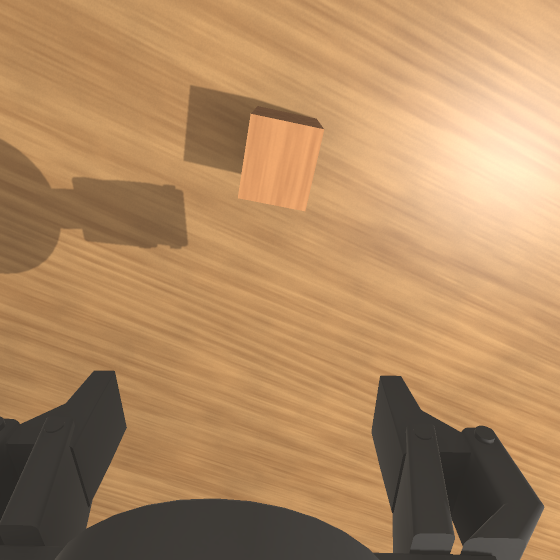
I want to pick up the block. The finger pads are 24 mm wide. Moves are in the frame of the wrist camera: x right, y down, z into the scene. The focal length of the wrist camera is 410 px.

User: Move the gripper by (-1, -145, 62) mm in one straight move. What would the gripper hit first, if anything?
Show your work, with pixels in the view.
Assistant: Path of the gripper's tip: (248, 403) to (255, 52)
Height above the table: 128 mm to 8 mm
Nothing is in the way.
Answer: Nothing
